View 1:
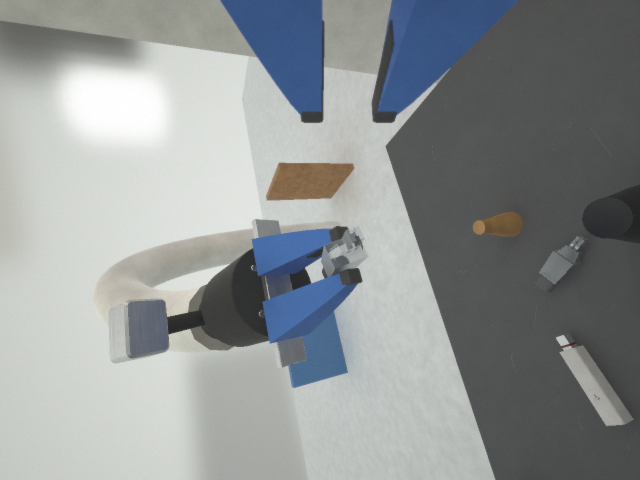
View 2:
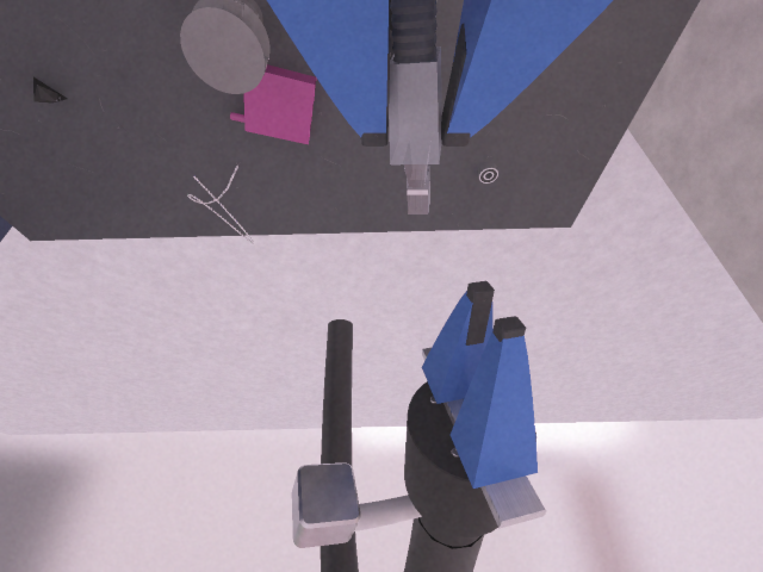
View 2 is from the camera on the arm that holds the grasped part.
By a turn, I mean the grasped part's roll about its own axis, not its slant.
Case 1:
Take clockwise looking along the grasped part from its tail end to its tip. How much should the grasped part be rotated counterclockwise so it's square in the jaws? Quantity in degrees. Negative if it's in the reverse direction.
10

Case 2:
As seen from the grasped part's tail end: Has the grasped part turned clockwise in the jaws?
Yes

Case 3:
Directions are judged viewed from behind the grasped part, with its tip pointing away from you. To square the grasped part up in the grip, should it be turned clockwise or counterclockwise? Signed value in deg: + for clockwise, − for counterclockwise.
-10
